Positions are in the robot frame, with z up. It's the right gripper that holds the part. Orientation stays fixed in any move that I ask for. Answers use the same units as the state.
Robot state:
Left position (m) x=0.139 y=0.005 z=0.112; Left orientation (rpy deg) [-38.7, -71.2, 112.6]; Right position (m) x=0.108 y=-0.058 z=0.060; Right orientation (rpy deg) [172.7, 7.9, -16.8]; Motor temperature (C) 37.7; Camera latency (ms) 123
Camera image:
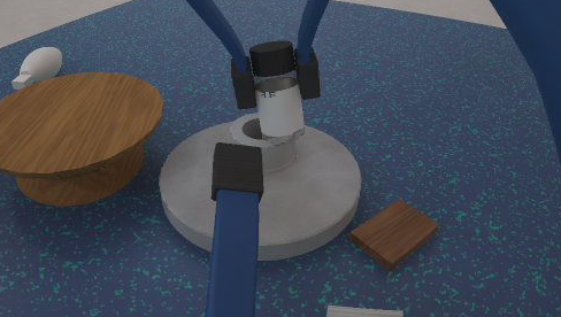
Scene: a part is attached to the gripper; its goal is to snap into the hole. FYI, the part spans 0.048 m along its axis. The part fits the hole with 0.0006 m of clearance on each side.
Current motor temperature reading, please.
37.7 C

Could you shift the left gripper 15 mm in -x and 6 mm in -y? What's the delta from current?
x=-0.015 y=-0.006 z=0.000

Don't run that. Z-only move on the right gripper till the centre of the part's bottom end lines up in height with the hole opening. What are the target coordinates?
x=0.108 y=-0.058 z=0.052
